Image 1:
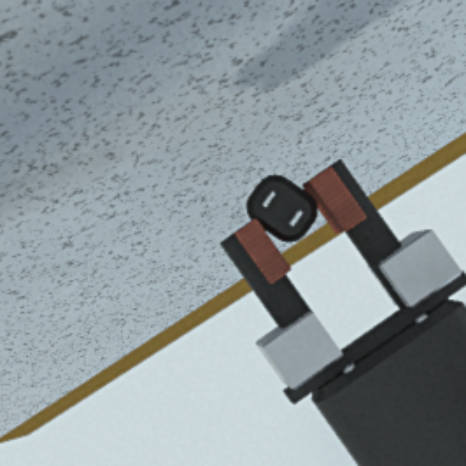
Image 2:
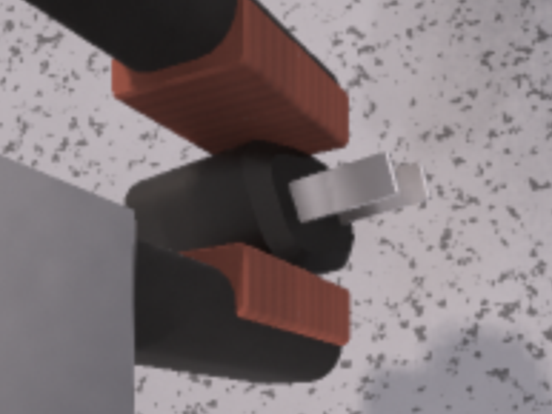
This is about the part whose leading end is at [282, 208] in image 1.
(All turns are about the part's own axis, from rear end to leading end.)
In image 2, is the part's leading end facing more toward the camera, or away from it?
Toward
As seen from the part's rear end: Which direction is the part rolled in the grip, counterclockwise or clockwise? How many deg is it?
Clockwise, 19°
